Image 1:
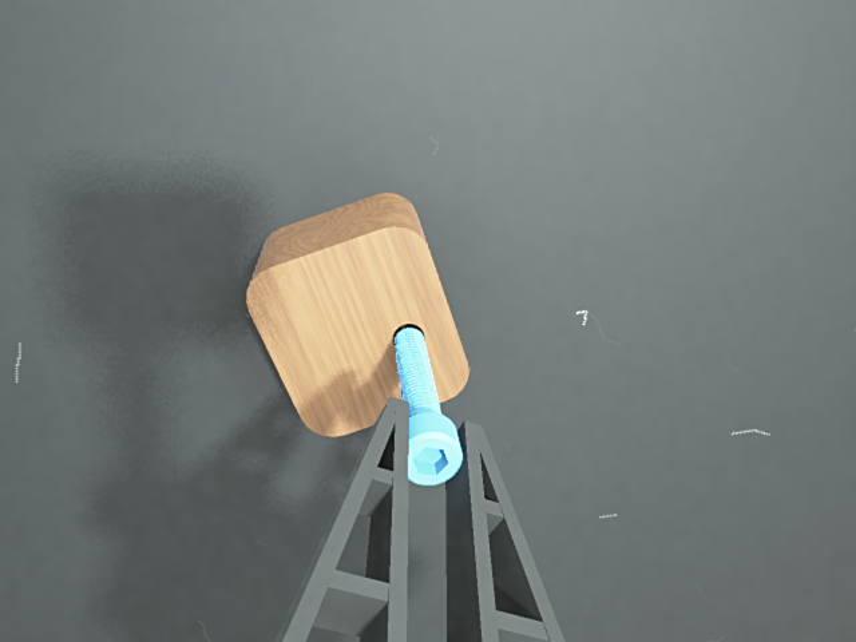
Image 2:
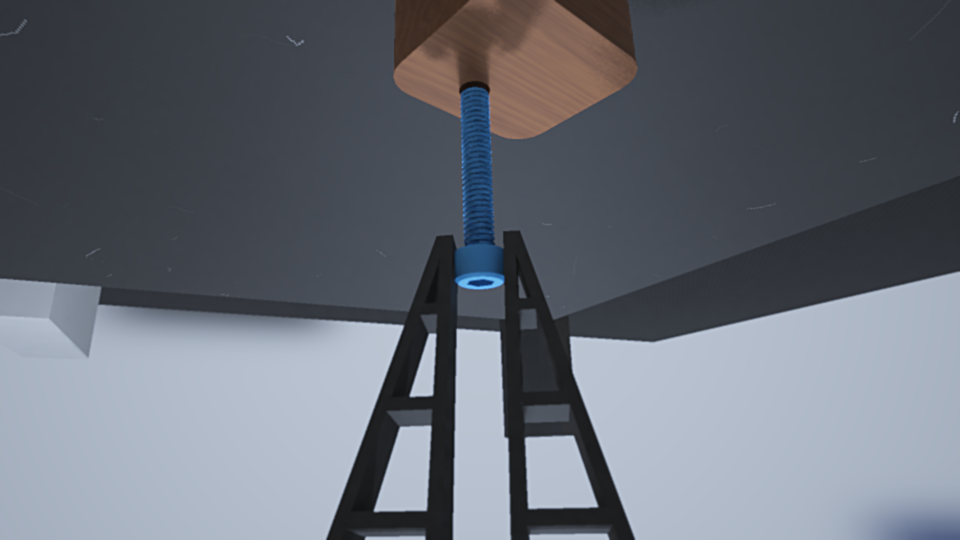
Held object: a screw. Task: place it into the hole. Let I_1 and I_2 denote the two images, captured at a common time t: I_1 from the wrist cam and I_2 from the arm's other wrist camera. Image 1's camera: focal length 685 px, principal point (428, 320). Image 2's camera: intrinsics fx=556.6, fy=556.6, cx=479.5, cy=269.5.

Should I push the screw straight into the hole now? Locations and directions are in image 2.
Yes. It's lined up and straight, so guide it straight in.
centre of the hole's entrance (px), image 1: (408, 338)
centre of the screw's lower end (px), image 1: (409, 341)
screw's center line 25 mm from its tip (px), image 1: (417, 388)
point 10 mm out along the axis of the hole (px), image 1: (411, 355)
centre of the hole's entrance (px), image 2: (474, 90)
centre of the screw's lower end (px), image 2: (474, 95)
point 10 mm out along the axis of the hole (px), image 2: (475, 122)
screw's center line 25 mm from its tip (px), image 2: (477, 178)
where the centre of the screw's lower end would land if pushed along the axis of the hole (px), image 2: (474, 90)
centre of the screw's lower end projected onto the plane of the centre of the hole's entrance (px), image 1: (408, 338)
